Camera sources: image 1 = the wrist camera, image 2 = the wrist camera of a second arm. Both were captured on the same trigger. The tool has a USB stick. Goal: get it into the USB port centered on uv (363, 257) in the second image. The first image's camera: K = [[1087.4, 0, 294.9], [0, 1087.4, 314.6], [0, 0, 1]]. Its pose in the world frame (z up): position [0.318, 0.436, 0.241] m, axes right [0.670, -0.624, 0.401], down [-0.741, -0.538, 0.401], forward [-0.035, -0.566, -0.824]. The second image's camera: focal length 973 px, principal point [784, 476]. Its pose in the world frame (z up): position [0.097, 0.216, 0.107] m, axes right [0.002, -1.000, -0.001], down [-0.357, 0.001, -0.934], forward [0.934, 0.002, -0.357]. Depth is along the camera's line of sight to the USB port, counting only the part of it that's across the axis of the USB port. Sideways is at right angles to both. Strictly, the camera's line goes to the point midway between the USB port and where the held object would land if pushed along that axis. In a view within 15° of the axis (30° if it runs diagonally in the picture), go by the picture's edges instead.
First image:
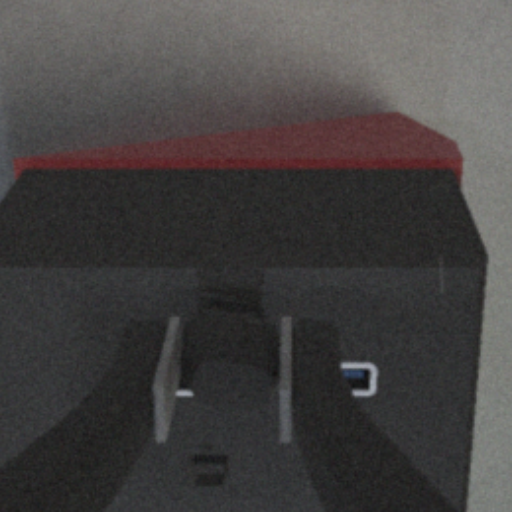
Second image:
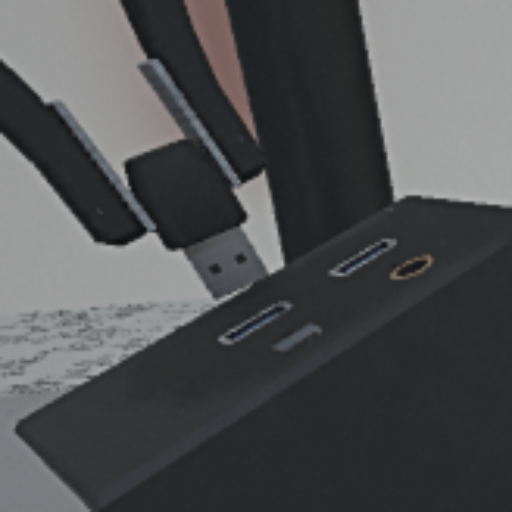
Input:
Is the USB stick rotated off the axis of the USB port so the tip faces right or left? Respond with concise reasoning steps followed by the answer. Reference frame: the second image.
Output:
Tip at [241, 286]
20 mm back along its center line: [185, 196]
If it were straight, that would be at [180, 199]
The difference has a component of 6.0 px right
At about 5.38 px/mm, that's 6.0 / 5.38 = 1.1 mm
Its rear end leans asin(1.1 / 20) = 3° that way, so its tip points left
Answer: left
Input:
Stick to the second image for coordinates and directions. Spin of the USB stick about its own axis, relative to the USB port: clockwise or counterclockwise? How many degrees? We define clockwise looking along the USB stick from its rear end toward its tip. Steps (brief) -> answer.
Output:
Across its tip, its midline runs from [213, 299] to [269, 274]
Matched to the USB port, that would run from [214, 300] to [267, 274]
So it's rolled about 12° clockwise
Answer: clockwise, 12°
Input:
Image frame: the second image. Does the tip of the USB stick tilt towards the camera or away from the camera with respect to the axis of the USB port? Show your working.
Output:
If it were straight, the USB stick would be seen about 75° from end-on
It's seen about 78° from end-on
Its rear end leans 78 - 75 = 3° away from the camera, so its tip points towards the camera
Answer: towards
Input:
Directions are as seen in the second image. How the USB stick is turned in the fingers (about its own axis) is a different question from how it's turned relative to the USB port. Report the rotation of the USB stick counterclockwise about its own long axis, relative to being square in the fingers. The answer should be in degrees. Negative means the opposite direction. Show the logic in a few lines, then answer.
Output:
Across its tip, its midline runs from [213, 299] to [269, 274]
Square in the fingers, that would run from [214, 300] to [267, 274]
So it's rolled about 12° clockwise
Answer: -12
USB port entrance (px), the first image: [338, 379]
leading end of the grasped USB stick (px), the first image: [229, 311]
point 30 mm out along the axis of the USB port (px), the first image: [344, 467]
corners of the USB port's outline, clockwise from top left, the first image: [306, 368], [371, 368], [370, 390], [306, 390]
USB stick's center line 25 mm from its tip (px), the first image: [231, 372]
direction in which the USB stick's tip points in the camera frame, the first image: [-0.07, -0.40, 0.91]
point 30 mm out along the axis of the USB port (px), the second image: [281, 121]
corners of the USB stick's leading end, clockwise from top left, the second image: [212, 297], [267, 273], [271, 276], [214, 301]
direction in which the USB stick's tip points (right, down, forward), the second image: [0.26, 0.80, 0.54]
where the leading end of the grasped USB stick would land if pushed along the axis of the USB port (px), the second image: [249, 298]
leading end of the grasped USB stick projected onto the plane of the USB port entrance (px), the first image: [230, 304]
